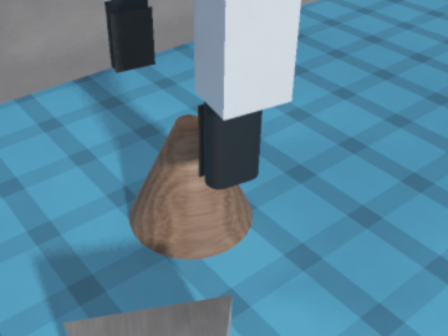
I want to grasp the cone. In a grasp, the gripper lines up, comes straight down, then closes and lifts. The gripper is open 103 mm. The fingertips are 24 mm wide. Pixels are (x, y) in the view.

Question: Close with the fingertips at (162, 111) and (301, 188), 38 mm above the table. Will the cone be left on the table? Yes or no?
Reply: Yes
